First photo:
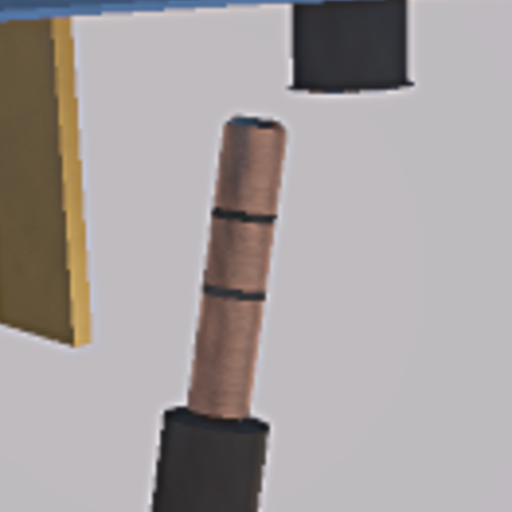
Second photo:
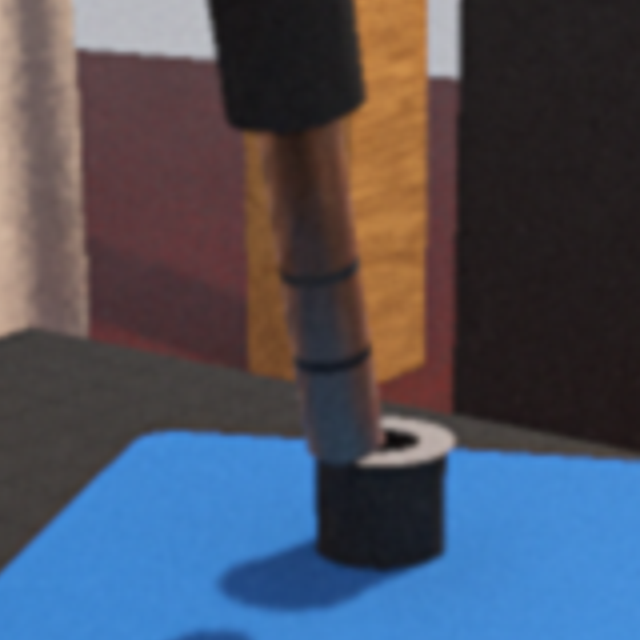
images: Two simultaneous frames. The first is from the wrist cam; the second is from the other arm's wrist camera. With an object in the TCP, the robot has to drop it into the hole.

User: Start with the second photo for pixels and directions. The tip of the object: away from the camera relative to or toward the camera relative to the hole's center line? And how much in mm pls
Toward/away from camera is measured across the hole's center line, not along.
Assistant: toward, 10 mm

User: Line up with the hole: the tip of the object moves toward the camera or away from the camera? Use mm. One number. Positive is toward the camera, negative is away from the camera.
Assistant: -10

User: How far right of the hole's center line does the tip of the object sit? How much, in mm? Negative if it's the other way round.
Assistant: -3

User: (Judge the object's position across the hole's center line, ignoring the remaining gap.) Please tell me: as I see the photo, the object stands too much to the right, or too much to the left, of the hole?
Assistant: Too much to the left

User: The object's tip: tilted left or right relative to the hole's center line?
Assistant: right

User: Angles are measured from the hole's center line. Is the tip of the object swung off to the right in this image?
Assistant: Yes.

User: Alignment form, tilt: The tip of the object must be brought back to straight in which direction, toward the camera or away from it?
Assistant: The tip must be brought back 11° toward the camera.

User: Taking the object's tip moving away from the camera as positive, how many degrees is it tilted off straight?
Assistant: 11°

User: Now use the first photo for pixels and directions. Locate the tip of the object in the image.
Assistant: (257, 118)

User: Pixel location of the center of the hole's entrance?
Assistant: (350, 85)

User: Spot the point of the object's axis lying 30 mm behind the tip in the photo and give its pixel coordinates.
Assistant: (216, 419)

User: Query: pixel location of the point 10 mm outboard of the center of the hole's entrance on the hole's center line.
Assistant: (352, 184)

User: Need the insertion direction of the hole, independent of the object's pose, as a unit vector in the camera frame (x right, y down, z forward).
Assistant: [-0.05, -0.97, -0.24]

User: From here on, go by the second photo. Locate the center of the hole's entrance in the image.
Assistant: (380, 440)

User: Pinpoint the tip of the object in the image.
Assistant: (346, 452)

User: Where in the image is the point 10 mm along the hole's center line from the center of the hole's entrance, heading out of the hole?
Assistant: (381, 329)

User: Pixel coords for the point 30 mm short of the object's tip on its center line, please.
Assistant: (295, 107)

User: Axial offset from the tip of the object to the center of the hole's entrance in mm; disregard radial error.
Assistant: 2 mm

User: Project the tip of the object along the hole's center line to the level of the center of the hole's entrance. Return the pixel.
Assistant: (346, 479)

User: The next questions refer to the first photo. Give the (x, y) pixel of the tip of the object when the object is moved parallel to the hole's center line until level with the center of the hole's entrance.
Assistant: (256, 94)
